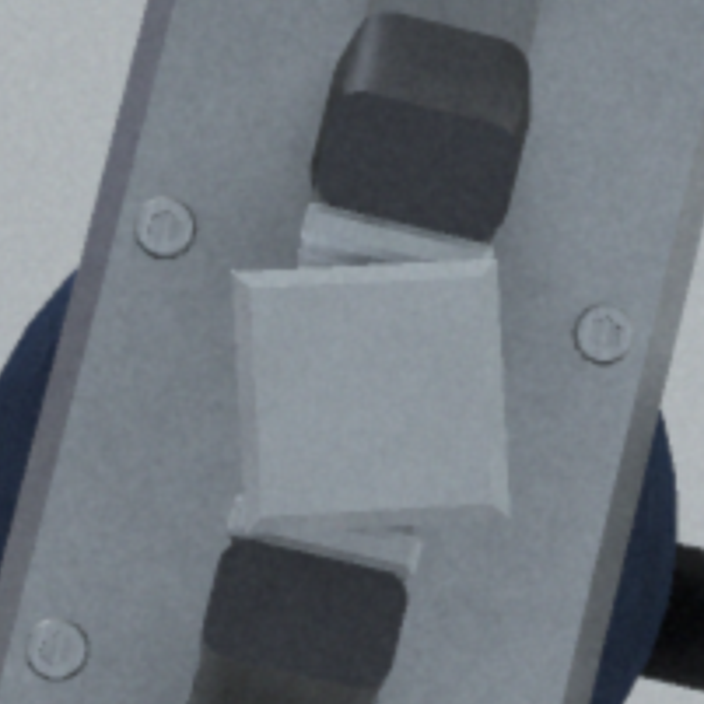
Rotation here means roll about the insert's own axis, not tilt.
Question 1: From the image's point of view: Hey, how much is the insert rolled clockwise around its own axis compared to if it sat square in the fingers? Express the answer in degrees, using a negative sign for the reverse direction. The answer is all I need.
-17

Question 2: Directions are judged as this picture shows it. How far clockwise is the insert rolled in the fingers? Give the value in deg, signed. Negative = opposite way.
-17

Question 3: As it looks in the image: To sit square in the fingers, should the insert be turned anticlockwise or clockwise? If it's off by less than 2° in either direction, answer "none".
Clockwise
